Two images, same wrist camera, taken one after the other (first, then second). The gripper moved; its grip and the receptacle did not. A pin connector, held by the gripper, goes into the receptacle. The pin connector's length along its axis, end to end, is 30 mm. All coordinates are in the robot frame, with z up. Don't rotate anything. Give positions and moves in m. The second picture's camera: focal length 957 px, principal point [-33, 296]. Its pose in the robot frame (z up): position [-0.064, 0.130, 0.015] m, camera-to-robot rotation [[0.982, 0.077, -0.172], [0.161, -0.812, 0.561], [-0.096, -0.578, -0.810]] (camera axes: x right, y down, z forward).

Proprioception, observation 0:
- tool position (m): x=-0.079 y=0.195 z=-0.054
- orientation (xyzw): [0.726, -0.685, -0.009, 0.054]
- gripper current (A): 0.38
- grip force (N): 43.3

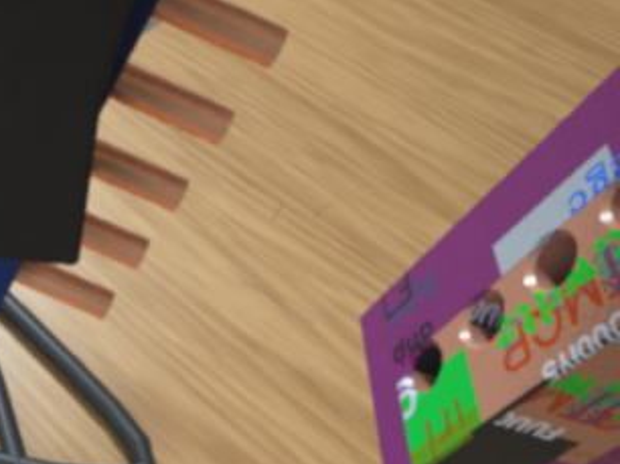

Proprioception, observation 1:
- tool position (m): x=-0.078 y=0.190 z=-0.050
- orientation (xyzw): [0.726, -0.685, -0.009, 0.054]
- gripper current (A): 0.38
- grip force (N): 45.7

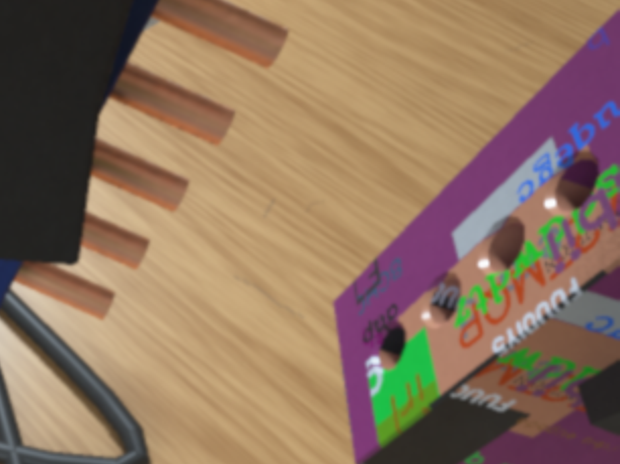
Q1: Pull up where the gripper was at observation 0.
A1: x=-0.079 y=0.195 z=-0.054

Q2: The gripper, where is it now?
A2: x=-0.078 y=0.190 z=-0.050

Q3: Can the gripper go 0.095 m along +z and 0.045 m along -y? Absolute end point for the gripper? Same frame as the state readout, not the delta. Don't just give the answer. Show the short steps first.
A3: Now at x=-0.078 y=0.190 z=-0.050
Move by x=0.000 y=-0.045 z=0.095
x: -0.078 + 0.000 = -0.078
y: 0.190 - 0.045 = 0.145
z: -0.050 + 0.095 = 0.045
So: x=-0.078 y=0.145 z=0.045
